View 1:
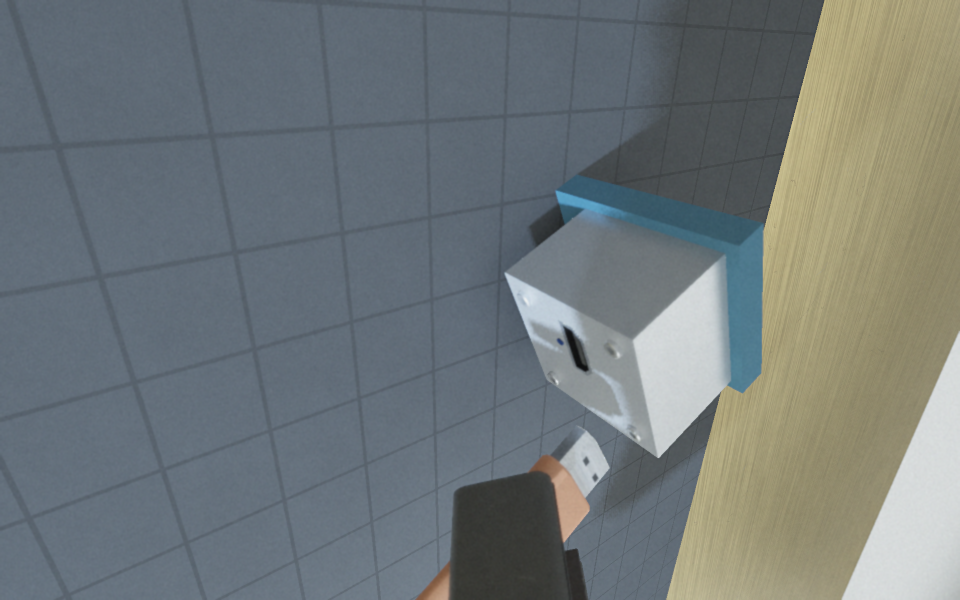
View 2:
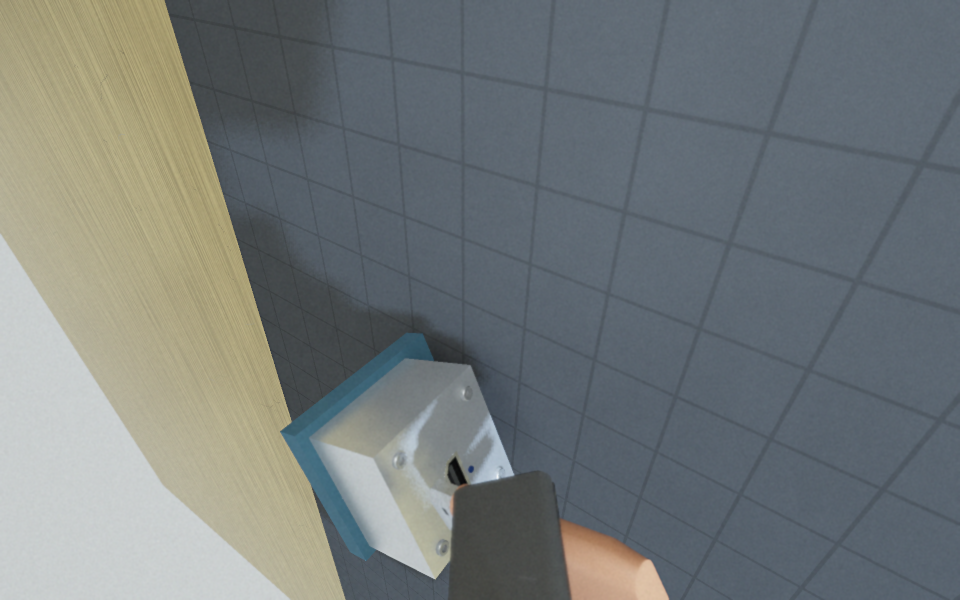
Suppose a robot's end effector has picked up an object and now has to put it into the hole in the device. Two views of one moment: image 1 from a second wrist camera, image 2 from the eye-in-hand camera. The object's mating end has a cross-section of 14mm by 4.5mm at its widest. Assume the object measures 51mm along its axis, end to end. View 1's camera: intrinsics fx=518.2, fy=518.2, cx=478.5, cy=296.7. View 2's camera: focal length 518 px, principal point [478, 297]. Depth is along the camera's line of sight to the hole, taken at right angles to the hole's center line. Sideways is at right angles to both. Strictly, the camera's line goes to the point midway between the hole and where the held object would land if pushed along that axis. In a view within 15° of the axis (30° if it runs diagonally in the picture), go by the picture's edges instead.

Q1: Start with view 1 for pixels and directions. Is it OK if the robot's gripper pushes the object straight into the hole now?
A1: No. Swing the object's tail end 4° toward the top of the picture, pivoting on its tip. Twist it 6° clockwise, as seen from its tail end. Shift the object 18 mm toward the top of the picture. Then push it straight in.
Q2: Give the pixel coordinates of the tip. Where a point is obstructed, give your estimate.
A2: [595, 449]
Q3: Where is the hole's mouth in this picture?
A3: [577, 351]
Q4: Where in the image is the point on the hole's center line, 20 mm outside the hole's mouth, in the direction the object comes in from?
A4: [512, 409]
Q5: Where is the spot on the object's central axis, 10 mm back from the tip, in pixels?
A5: [564, 485]
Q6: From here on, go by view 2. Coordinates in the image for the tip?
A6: [445, 507]
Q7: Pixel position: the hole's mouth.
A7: [459, 482]
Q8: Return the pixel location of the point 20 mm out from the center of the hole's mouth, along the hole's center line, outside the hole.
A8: [518, 501]
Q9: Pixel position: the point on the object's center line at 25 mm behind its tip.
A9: [528, 543]
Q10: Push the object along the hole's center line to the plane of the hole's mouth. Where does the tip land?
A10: [409, 493]
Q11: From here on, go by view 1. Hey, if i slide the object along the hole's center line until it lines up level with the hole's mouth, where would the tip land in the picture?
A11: [634, 410]
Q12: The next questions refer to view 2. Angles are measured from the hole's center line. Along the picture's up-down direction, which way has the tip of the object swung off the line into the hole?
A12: Upward
